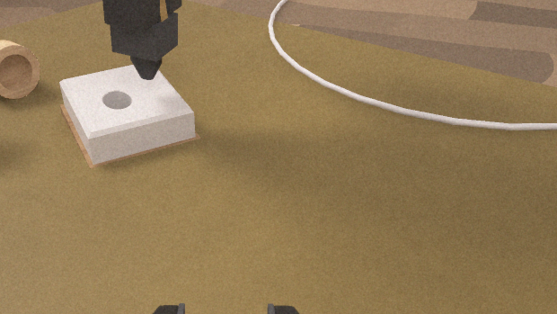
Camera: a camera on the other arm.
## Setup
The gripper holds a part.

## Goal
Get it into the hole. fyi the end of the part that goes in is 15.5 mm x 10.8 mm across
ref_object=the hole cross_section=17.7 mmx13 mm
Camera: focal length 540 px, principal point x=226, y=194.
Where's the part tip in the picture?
x=147, y=77
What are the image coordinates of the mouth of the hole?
x=117, y=99
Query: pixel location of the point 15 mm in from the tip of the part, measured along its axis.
x=145, y=46
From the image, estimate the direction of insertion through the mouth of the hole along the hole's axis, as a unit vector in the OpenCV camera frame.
[0.01, 0.77, 0.64]
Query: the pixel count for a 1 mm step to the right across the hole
2.2
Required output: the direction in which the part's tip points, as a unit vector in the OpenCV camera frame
[-0.05, 0.79, 0.61]
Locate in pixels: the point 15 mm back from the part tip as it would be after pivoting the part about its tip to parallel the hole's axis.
x=143, y=47
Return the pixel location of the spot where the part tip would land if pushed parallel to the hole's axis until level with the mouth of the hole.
x=148, y=93
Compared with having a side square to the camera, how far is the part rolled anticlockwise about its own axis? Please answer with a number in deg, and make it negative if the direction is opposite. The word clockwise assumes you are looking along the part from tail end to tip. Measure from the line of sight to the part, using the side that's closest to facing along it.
-30.1
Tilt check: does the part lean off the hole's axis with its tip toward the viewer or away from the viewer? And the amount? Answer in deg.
toward, 1.5 deg
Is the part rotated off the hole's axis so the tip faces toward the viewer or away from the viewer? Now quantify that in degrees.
toward, 1.5 deg
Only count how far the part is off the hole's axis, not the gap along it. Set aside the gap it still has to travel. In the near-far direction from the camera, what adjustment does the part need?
Move it nearer the camera.
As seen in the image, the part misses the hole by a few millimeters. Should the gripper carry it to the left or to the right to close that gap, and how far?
To the left, 15.1 mm
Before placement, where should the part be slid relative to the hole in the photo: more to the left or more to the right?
It should be slid more to the left.
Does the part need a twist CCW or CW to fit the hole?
It needs a 41.8° twist CW.
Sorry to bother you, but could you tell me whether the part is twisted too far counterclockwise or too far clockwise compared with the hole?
Counterclockwise
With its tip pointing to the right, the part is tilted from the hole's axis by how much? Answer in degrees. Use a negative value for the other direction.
-3.4
